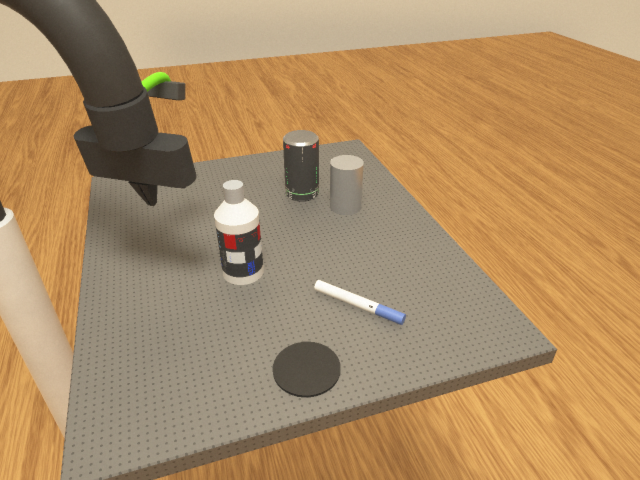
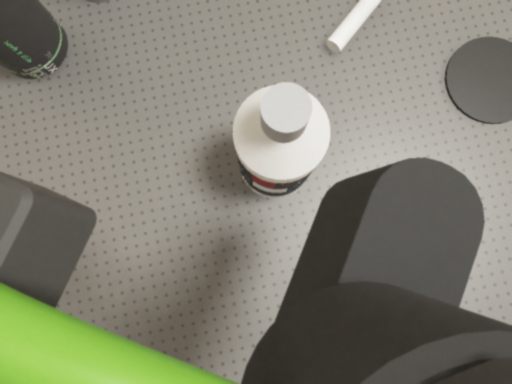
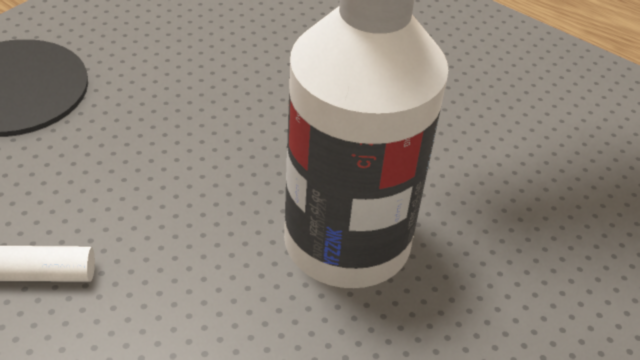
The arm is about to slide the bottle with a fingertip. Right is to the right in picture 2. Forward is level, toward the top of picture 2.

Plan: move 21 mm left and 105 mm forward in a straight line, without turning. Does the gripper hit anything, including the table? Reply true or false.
true
